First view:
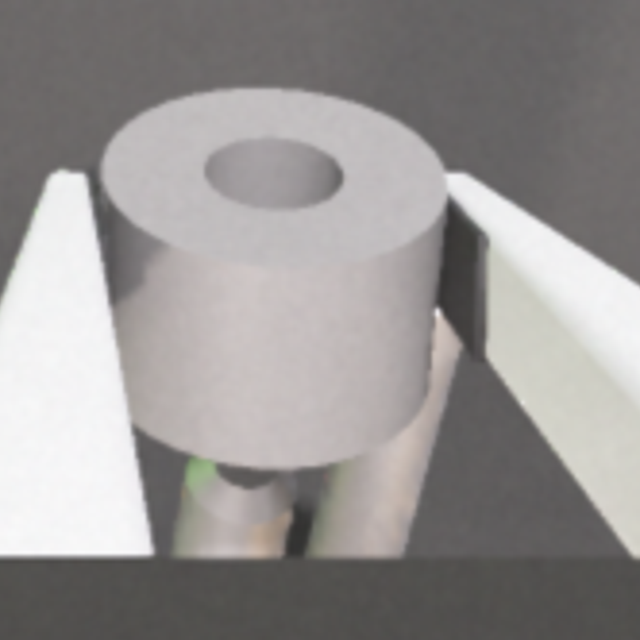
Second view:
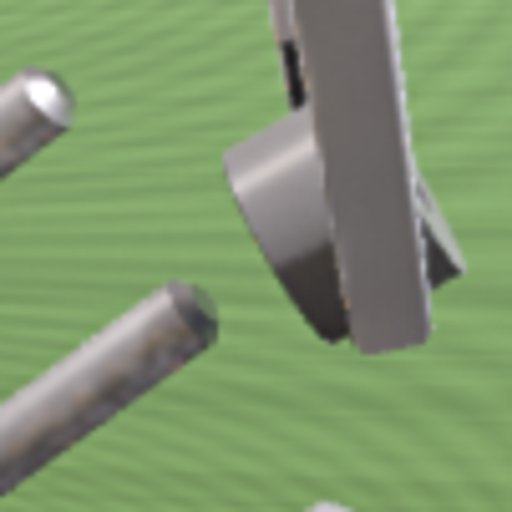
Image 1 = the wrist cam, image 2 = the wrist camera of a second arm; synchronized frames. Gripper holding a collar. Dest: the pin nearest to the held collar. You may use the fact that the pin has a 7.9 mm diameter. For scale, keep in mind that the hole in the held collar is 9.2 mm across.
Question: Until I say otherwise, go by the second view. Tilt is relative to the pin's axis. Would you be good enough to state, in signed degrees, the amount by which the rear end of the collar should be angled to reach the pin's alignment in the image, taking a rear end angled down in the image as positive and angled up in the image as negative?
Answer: -7°
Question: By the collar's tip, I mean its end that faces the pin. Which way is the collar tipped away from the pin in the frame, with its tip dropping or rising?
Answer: rising
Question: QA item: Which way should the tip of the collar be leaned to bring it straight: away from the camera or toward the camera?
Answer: The tip should be leaned 10° away from the camera.
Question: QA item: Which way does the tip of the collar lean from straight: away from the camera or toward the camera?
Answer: The tip leans 10° toward the camera.
